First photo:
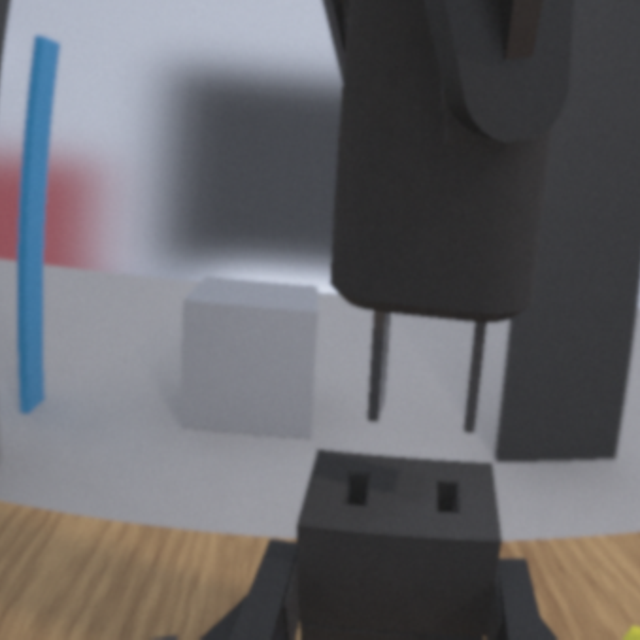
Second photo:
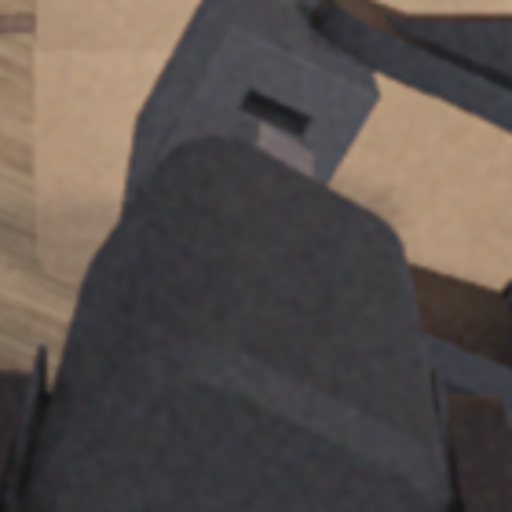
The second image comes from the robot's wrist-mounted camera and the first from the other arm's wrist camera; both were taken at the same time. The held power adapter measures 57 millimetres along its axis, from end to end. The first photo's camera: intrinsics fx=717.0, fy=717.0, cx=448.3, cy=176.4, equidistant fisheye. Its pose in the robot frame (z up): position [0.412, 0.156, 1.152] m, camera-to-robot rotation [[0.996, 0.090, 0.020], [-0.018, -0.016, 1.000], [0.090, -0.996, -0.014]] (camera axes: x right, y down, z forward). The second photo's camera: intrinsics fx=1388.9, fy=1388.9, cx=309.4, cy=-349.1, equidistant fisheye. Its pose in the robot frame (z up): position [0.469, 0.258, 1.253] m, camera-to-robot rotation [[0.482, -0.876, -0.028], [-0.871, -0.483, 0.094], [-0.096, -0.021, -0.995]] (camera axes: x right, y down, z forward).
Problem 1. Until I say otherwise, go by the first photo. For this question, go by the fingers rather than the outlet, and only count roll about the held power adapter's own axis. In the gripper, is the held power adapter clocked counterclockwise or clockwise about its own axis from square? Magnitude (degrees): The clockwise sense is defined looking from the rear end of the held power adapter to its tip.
29 degrees clockwise

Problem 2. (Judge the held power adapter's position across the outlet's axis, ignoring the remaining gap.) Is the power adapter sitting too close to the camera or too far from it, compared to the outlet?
Too far

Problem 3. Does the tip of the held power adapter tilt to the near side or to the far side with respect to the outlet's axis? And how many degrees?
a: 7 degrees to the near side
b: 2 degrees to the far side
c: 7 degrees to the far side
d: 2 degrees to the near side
d
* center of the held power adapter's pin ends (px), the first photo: (422, 418)
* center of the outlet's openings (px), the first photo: (402, 491)
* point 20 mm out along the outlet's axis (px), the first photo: (411, 368)
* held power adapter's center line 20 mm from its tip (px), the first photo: (434, 278)
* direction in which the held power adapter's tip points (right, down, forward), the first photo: [-0.09, 0.99, 0.15]
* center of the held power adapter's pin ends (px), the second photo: (248, 188)
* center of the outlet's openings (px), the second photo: (248, 160)
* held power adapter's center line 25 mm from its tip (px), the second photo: (242, 306)
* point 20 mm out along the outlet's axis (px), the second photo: (251, 244)
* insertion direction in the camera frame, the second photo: [-0.06, -0.07, 1.00]
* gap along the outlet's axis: 11.9 mm
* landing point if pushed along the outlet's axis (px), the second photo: (247, 141)
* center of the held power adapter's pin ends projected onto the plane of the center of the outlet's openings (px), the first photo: (416, 487)

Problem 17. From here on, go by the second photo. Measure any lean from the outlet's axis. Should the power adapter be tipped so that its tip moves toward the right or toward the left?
Its tip should move toward the left.
